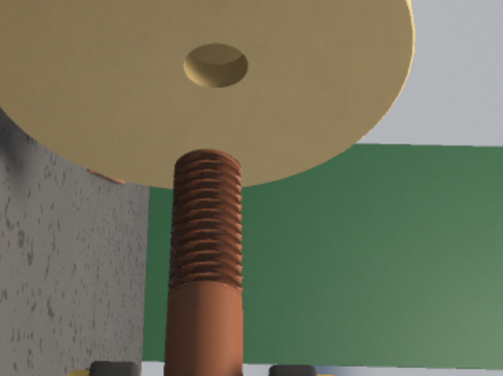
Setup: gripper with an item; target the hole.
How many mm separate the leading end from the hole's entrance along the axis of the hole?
26.5 mm
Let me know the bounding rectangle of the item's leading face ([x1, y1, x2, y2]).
[174, 147, 240, 185]
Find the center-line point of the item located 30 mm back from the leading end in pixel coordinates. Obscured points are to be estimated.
(204, 327)
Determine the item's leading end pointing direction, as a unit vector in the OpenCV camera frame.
[0.02, -0.82, 0.57]
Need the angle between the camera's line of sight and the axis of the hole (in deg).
46.7°
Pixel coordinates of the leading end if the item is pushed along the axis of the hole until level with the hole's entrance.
(209, 57)
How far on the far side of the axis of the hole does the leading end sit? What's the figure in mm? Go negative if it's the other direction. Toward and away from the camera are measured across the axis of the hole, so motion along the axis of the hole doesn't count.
-2.6
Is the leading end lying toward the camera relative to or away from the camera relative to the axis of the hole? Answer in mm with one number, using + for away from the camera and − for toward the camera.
-2.6
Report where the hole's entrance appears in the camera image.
(216, 66)
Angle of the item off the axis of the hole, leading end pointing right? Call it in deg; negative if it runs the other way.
-0.2
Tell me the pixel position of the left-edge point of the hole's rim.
(183, 65)
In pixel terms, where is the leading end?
(207, 167)
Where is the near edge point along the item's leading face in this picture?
(207, 147)
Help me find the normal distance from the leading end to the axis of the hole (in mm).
2.9 mm
